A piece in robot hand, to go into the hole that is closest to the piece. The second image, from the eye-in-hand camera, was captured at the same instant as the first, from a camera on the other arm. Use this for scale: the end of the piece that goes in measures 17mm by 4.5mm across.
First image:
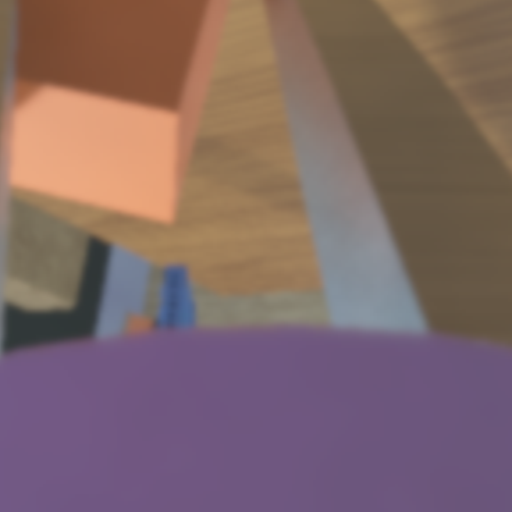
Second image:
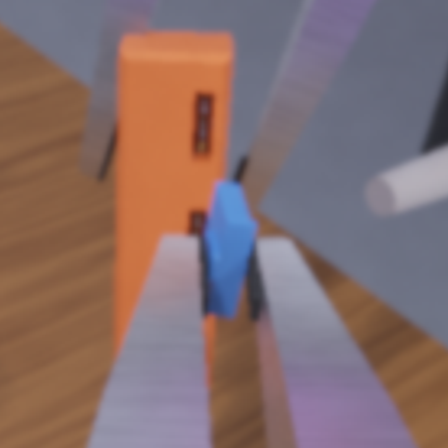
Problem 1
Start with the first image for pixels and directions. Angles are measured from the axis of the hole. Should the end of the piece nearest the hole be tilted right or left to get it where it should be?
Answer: right

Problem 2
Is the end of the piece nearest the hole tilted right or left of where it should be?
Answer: left

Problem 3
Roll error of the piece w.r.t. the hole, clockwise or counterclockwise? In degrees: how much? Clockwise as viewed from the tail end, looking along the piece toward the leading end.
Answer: clockwise, 7.9°

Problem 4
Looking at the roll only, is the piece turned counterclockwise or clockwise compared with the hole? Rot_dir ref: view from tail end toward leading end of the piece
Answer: clockwise

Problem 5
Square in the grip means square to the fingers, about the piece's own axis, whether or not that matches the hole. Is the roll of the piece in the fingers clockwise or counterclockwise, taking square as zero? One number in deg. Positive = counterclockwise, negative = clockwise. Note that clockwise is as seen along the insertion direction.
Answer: -8.2

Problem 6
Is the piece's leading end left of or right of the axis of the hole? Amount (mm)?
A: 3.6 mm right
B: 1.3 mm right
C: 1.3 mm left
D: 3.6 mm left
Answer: A

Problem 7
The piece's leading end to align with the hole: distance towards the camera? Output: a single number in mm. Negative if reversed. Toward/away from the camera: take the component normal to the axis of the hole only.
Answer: 1.3
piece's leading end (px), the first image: [172, 305]
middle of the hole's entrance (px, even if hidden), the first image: [158, 124]
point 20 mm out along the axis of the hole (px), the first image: [156, 198]
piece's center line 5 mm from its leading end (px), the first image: [174, 317]
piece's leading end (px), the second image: [218, 223]
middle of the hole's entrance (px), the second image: [203, 127]
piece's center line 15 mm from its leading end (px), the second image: [228, 261]
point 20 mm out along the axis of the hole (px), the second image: [202, 152]
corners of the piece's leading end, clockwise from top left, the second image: [216, 180], [239, 184], [221, 263], [198, 260]
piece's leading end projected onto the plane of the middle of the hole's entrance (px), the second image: [216, 135]
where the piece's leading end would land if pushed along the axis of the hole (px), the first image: [182, 119]

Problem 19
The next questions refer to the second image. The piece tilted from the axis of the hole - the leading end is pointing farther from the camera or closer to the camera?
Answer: closer
